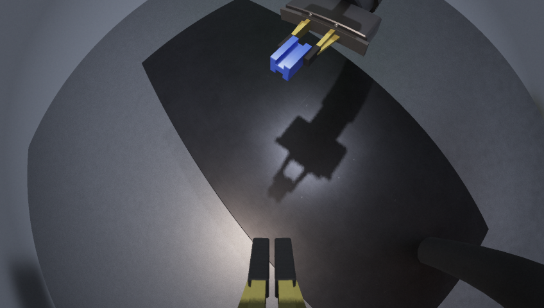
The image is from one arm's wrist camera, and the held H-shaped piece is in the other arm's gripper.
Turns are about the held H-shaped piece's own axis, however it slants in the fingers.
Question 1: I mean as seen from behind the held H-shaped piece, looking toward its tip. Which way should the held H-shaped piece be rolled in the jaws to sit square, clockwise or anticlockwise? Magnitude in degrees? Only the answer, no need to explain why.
Clockwise, 10°
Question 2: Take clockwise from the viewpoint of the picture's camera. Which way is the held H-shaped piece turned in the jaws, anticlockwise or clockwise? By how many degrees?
Clockwise, 10°
